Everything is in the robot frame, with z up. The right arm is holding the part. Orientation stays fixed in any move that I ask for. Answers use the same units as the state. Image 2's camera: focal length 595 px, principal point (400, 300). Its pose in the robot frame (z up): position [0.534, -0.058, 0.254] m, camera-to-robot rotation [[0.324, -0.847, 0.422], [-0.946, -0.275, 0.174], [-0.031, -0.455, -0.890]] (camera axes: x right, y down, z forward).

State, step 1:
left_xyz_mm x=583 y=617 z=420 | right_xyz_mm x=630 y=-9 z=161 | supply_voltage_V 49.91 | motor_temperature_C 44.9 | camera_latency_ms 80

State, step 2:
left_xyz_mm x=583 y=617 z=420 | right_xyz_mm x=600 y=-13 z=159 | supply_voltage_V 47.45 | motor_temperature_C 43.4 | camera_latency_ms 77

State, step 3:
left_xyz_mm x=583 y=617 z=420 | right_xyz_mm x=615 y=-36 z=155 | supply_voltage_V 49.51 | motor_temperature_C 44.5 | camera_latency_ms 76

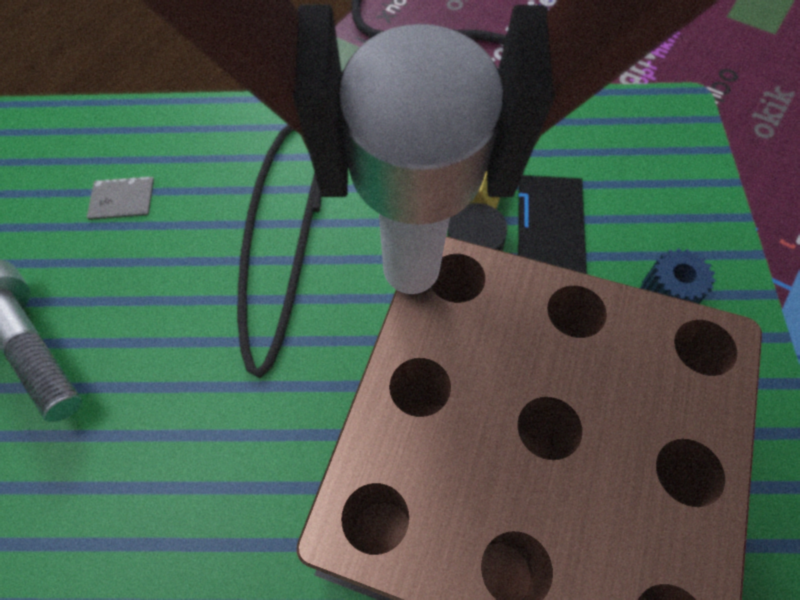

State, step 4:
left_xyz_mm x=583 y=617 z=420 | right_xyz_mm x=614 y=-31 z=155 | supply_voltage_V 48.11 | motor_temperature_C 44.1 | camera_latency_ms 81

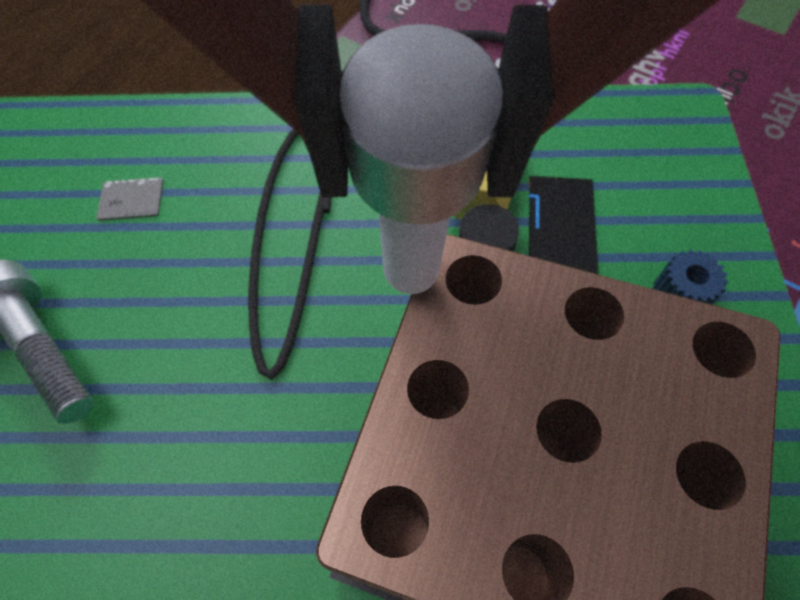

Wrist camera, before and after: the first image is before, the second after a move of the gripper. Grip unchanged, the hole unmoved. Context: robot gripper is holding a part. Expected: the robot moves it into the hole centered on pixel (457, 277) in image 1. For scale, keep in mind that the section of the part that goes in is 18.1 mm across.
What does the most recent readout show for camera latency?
81 ms

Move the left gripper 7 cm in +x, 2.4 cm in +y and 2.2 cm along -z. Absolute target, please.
x=653 y=641 z=398
